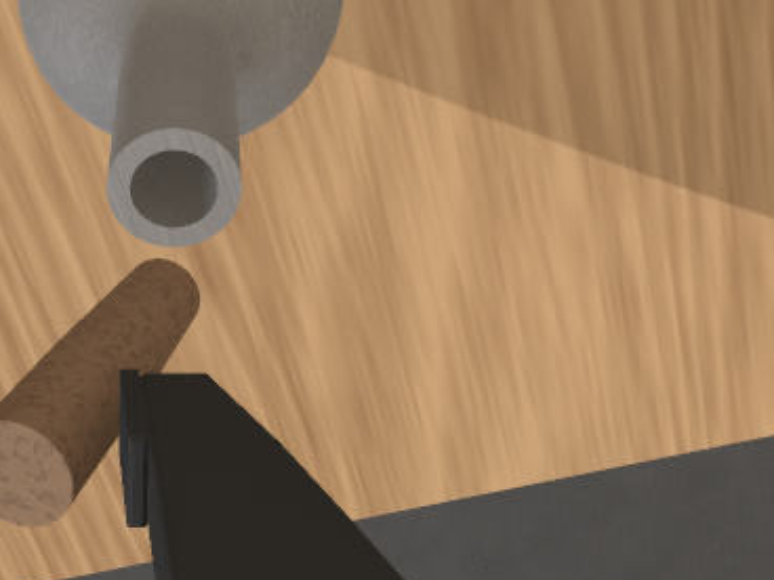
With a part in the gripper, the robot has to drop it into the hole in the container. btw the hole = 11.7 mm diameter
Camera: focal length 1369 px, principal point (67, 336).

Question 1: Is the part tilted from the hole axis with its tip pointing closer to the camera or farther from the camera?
Farther
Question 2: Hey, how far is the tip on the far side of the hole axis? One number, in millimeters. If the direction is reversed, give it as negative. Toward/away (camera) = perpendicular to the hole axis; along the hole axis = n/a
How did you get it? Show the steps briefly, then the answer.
Tip at (163, 294), hole at (173, 189)
Gap along the axis ≈ 21.8 mm
Pushed straight in, it lands at (166, 204)
Its miss has a component of 15.6 px farther from the camera
Scale that way ≈ 6.61 px/mm
Offset = 15.6 / 6.61 = 2.4 mm
Answer: 2.4
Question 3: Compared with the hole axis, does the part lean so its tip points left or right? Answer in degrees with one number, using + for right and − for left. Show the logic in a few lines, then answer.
Tip at (163, 294)
30 mm back along its center line: (64, 416)
If it were straight, that would be at (157, 454)
The difference has a component of 94.8 px left
At about 9.75 px/mm, that's 94.8 / 9.75 = 9.7 mm
Its tail end leans asin(9.7 / 30) = 19° that way, so its tip points right
Answer: 19
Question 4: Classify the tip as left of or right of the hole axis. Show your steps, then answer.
Tip at (163, 294), hole at (173, 189)
Gap along the axis ≈ 21.8 mm
Pushed straight in, it lands at (166, 204)
Its miss has a component of 6.7 px left
Scale that way ≈ 7.55 px/mm
Offset = 6.7 / 7.55 = 0.9 mm
Answer: Left
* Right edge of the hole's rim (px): (218, 190)
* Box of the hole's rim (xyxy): [129, 150, 217, 227]
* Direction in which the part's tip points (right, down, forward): [0.40, -0.44, 0.80]
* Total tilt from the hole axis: 20°
